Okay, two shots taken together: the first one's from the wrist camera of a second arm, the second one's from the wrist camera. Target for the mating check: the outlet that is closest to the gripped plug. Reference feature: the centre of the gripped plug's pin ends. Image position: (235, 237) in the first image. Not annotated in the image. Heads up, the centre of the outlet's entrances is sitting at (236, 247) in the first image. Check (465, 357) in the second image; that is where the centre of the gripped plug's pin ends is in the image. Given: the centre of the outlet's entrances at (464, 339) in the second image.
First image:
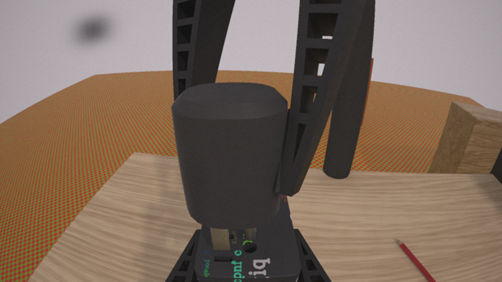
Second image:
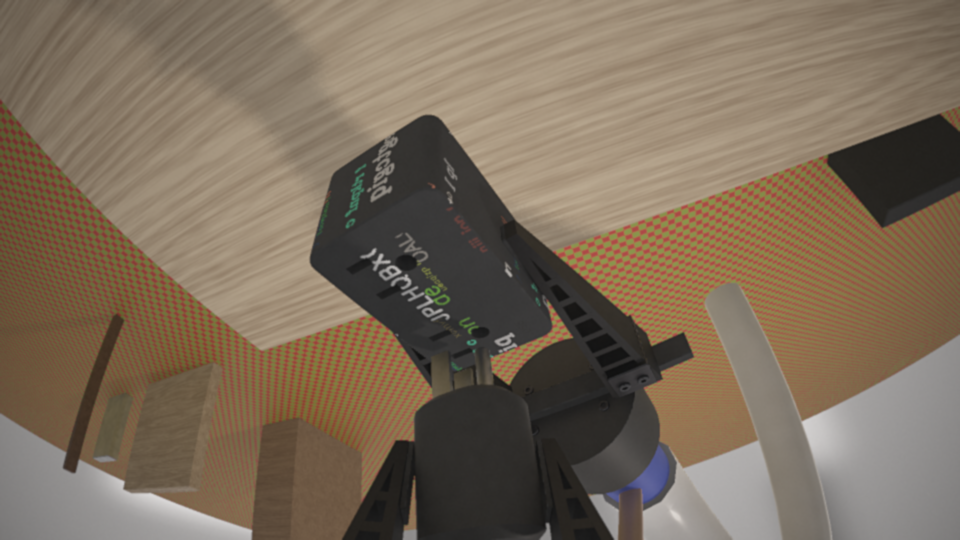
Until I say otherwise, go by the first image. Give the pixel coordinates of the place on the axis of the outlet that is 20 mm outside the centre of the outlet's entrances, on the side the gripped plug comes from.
(234, 215)

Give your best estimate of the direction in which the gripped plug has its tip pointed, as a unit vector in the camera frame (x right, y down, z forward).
[-0.01, 0.90, 0.44]

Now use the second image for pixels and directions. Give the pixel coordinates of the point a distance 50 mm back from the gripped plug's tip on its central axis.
(479, 513)

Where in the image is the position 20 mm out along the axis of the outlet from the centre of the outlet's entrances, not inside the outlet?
(469, 393)

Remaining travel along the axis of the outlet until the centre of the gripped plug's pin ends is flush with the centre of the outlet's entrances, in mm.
6.9 mm

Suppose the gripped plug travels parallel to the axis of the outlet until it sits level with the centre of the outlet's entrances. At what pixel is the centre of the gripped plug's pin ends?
(464, 339)

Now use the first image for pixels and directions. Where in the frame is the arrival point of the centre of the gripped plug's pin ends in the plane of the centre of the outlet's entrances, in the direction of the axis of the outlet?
(236, 247)

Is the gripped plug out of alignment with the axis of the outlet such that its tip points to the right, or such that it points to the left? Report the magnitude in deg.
0 degrees

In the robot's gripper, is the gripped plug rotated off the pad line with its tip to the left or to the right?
left

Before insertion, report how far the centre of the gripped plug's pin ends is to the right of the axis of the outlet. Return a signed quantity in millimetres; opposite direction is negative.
-0.1

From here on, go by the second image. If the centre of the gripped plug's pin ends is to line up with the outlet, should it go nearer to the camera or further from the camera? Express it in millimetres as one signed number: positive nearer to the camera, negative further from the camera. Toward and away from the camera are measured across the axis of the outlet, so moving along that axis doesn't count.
0.0

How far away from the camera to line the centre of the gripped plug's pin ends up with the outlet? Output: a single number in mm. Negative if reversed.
0.0
